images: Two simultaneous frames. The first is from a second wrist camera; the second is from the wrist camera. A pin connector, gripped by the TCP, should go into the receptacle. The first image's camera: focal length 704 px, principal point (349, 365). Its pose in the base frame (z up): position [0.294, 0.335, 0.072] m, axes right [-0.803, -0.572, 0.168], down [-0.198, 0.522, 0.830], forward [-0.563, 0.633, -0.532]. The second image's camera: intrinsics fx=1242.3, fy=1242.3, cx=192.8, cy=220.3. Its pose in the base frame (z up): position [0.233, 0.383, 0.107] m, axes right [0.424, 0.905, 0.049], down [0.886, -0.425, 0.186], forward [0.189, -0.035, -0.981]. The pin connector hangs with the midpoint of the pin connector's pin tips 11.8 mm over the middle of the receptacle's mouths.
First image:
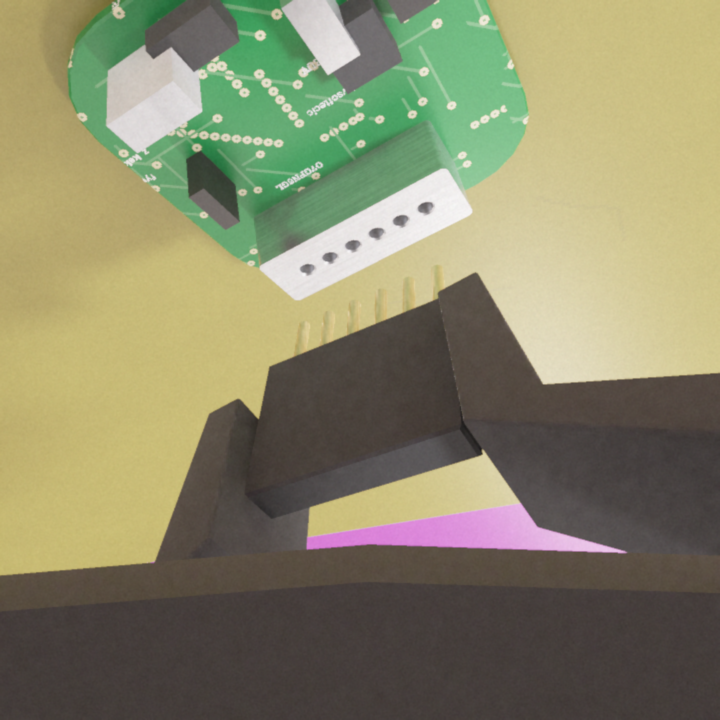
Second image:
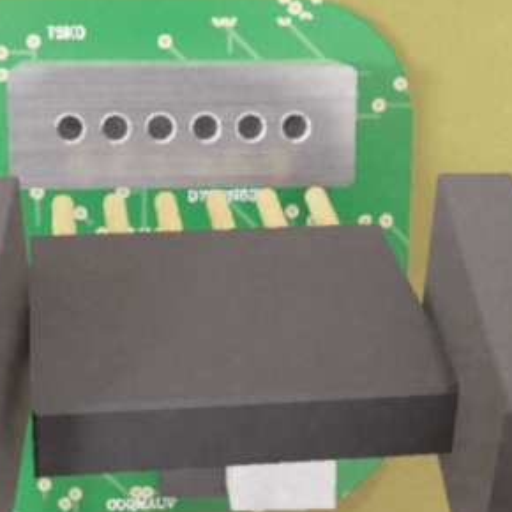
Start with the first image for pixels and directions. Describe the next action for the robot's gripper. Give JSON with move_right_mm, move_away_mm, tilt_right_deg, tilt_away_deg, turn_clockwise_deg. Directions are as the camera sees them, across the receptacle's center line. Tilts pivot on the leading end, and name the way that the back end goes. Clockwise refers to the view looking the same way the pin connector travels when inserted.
{"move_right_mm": 1.3, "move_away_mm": 3.4, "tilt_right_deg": 10, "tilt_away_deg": 16, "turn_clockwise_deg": 0}
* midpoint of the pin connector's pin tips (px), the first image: (368, 298)
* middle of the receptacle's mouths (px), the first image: (364, 240)
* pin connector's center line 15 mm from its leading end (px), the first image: (362, 392)
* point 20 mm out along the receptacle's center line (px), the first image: (396, 370)
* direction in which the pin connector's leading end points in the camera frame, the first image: [0.05, -0.69, 0.72]
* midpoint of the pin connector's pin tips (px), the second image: (190, 200)
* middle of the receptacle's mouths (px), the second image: (182, 127)
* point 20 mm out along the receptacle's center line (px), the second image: (196, 164)
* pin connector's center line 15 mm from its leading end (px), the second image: (221, 320)
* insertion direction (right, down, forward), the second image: [-0.05, -0.19, 0.98]
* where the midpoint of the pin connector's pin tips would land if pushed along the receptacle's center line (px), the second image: (183, 174)
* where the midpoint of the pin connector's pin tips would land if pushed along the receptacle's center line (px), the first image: (350, 224)
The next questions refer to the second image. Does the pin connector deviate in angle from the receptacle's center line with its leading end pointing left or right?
left
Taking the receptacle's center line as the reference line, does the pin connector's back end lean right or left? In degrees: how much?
4° right
